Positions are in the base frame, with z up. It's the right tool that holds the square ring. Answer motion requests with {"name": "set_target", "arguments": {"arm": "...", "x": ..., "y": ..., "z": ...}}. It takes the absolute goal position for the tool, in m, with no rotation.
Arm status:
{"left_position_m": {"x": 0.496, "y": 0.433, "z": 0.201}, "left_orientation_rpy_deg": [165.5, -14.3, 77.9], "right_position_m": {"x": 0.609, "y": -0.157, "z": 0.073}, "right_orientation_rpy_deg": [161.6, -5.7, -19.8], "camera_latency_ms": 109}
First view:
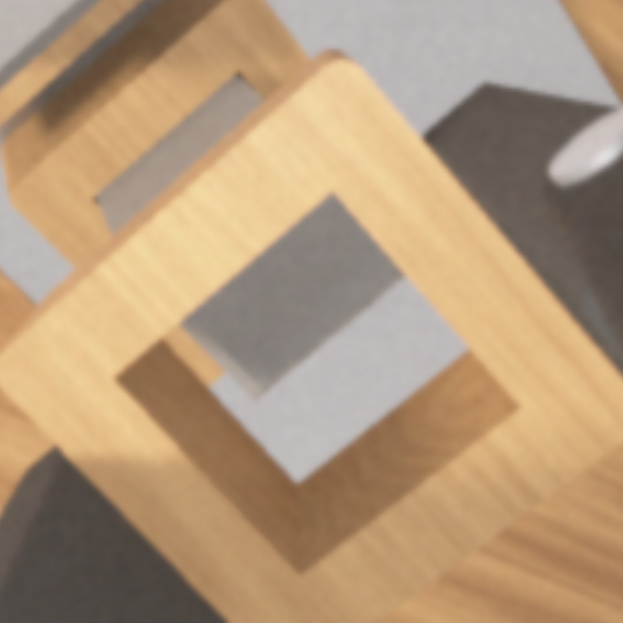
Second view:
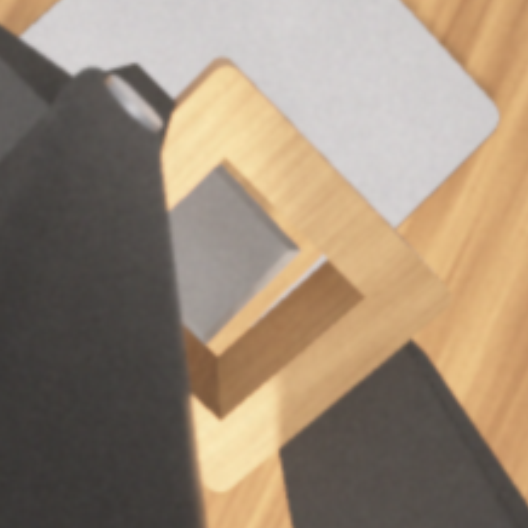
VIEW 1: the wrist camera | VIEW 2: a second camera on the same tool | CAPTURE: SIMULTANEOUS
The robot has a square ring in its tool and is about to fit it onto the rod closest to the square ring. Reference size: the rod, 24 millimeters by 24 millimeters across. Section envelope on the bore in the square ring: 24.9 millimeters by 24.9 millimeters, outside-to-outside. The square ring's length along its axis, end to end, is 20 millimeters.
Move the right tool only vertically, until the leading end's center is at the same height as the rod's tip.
{"name": "set_target", "arguments": {"arm": "right", "x": 0.609, "y": -0.157, "z": 0.061}}
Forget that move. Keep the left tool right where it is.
{"name": "set_target", "arguments": {"arm": "left", "x": 0.496, "y": 0.433, "z": 0.201}}
